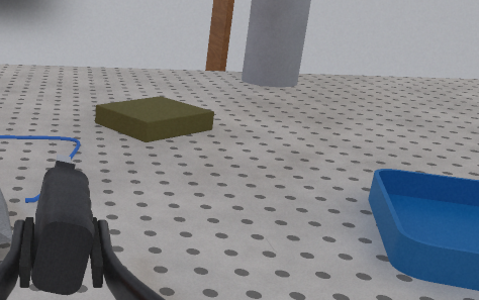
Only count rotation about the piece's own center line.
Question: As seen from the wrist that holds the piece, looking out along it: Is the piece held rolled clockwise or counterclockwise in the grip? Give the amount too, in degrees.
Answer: clockwise, 12°
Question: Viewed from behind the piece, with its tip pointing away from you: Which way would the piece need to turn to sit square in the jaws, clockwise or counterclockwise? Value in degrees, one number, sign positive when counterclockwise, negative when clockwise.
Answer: 12
